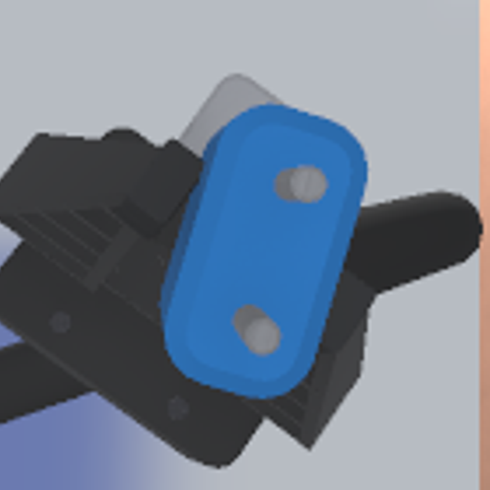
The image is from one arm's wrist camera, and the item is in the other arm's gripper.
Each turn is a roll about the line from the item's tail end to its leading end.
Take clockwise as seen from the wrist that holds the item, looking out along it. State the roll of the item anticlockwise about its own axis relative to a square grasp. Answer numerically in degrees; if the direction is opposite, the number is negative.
-20

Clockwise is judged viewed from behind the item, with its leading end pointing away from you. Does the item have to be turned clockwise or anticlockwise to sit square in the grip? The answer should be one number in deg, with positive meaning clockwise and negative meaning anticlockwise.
-20
